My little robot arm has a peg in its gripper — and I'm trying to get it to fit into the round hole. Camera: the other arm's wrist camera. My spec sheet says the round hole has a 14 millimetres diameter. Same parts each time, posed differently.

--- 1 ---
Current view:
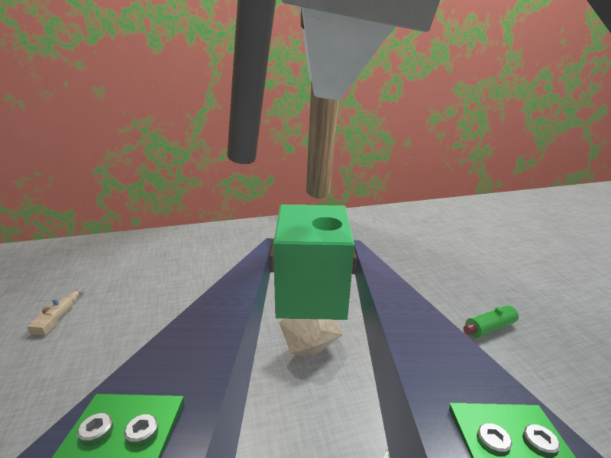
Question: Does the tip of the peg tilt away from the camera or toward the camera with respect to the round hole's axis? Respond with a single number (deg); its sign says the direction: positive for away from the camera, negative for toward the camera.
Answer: +11
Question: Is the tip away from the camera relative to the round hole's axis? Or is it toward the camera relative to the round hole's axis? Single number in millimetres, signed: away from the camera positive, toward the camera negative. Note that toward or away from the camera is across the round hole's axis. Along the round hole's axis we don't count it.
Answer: +4
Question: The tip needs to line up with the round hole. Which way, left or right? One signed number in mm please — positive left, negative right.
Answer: -5
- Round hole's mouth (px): [327, 223]
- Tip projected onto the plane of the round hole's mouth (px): [316, 219]
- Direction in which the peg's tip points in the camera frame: [-0.04, 0.78, 0.62]

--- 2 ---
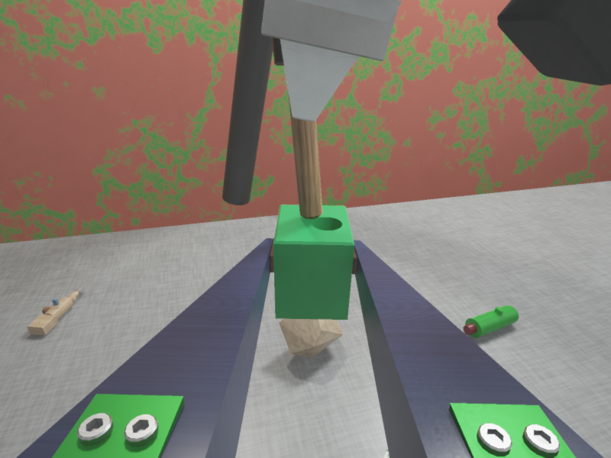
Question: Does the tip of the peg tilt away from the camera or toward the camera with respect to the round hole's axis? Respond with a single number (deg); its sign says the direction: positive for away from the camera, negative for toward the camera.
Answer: -7
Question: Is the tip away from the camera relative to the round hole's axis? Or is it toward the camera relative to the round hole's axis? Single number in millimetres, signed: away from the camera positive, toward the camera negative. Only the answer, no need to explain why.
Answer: +5
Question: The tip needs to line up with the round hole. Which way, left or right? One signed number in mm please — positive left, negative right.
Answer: -7
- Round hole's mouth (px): [327, 223]
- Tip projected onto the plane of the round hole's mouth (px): [311, 218]
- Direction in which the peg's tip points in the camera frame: [0.09, 0.94, 0.34]

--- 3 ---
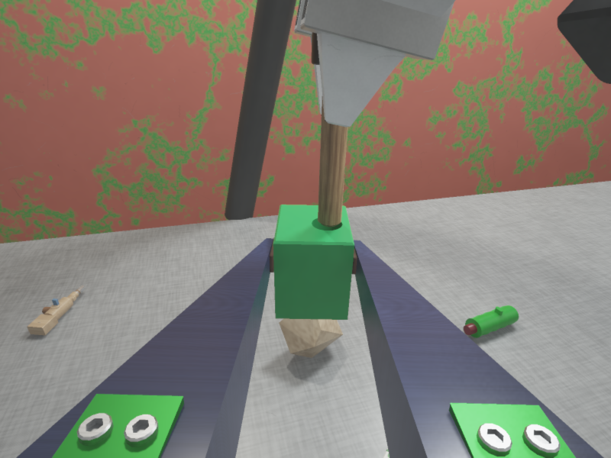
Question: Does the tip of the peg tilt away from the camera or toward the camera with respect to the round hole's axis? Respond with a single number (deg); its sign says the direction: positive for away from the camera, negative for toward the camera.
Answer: 0
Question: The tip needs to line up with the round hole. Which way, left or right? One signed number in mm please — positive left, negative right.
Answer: +1
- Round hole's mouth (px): [327, 223]
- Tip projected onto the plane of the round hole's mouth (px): [329, 223]
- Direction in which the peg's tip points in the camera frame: [-0.02, 0.89, 0.46]

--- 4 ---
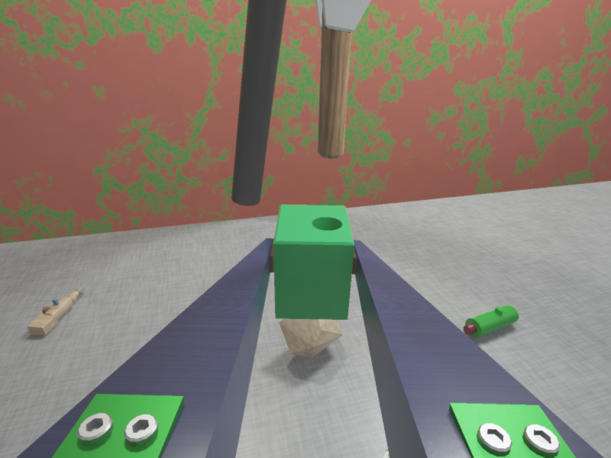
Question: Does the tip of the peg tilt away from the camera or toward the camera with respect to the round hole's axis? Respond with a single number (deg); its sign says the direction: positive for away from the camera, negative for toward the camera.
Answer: 0
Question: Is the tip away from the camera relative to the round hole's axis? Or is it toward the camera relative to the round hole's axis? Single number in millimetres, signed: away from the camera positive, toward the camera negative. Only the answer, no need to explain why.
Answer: 0
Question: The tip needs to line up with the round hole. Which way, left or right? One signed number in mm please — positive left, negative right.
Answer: 0
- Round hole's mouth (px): [327, 223]
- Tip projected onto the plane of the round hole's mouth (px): [327, 223]
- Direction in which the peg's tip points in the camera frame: [-0.02, 0.89, 0.46]

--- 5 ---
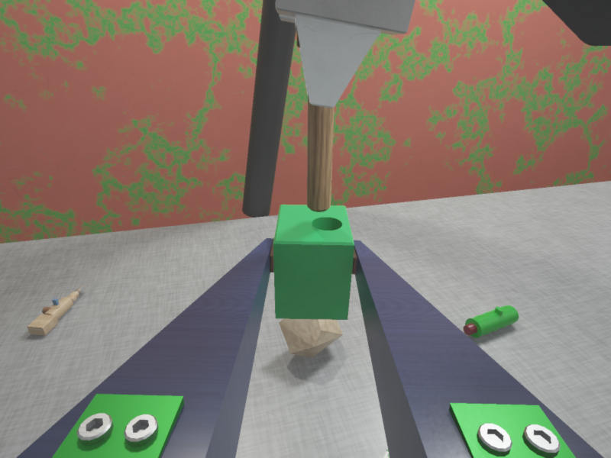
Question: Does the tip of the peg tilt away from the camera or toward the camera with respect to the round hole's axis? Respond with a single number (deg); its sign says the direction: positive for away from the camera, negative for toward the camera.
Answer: -4
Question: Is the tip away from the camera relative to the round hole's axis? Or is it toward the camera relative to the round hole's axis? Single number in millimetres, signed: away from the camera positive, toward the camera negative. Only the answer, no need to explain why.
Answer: +2
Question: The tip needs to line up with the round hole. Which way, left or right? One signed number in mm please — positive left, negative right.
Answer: -4
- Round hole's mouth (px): [327, 223]
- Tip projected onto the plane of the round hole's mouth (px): [318, 221]
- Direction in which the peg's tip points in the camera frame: [-0.01, 0.92, 0.39]

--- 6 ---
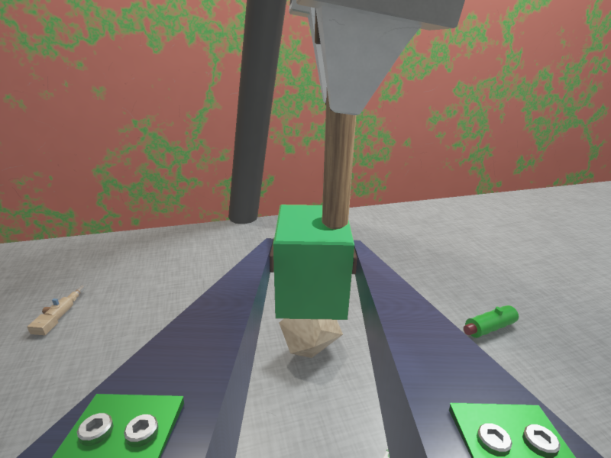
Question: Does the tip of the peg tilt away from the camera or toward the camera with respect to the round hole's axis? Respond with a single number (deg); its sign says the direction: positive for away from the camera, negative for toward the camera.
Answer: 0
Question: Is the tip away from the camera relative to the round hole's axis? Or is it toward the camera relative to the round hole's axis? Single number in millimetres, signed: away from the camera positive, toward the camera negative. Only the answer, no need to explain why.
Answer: -15
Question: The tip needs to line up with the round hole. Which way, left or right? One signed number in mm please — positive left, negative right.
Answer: +3
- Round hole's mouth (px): [327, 223]
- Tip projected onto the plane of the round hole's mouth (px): [333, 239]
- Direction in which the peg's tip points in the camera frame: [-0.01, 0.89, 0.46]

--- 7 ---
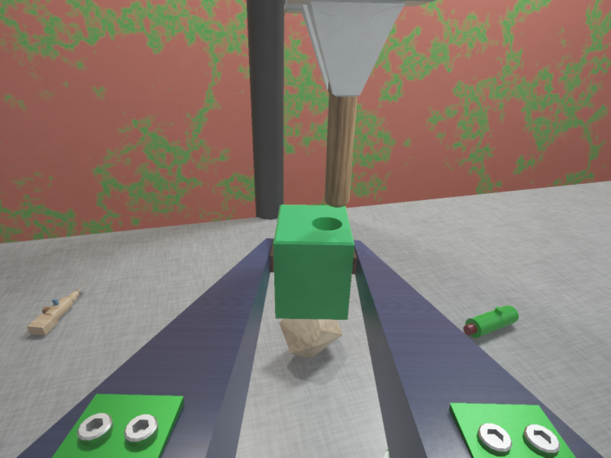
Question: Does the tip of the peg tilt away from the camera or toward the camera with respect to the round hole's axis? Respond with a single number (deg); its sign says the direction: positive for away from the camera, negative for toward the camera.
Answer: 0
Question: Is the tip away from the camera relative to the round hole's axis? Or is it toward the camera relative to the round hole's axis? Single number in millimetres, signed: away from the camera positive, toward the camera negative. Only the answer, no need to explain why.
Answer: -2
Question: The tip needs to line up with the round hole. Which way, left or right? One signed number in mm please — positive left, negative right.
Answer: +4
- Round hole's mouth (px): [327, 223]
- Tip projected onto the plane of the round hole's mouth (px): [335, 225]
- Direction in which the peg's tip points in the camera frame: [-0.01, 0.89, 0.46]

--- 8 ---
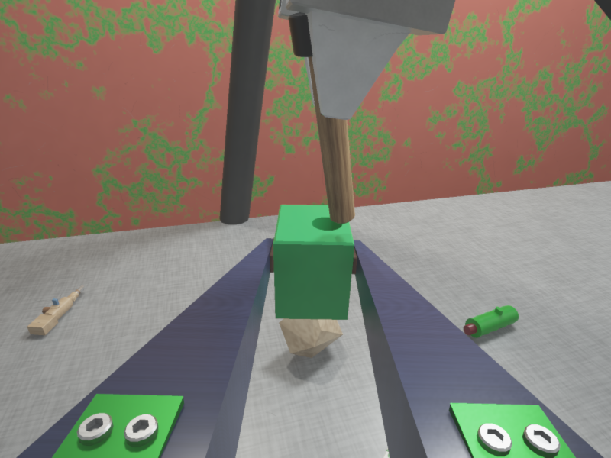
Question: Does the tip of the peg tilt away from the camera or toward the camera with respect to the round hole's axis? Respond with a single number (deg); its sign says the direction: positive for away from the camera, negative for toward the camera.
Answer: +9
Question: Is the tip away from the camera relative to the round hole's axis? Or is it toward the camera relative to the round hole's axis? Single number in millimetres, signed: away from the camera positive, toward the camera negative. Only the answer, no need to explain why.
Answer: -8
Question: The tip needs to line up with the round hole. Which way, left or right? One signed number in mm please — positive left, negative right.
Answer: +7
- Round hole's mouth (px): [327, 223]
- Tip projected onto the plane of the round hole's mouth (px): [341, 232]
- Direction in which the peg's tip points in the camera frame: [0.15, 0.81, 0.57]
